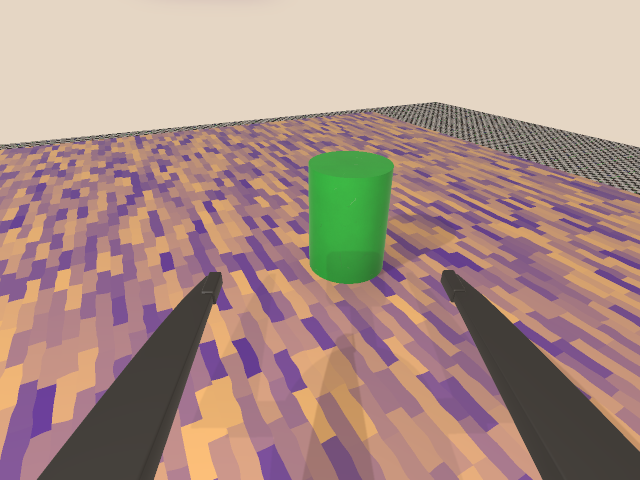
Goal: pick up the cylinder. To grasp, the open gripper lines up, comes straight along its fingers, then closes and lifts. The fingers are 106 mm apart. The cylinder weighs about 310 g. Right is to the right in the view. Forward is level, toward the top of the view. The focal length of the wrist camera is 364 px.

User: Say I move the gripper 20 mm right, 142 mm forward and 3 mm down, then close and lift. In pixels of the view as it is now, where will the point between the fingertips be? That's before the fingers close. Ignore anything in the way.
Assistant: [351, 177]

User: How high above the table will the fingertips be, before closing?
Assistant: 81 mm

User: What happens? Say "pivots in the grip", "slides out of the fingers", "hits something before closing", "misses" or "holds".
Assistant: holds

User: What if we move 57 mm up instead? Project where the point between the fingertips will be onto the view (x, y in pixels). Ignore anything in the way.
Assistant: [335, 162]

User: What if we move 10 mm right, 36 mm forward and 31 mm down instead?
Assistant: [345, 282]

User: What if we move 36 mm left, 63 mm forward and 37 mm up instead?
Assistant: [269, 161]

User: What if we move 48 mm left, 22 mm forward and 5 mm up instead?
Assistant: [241, 243]
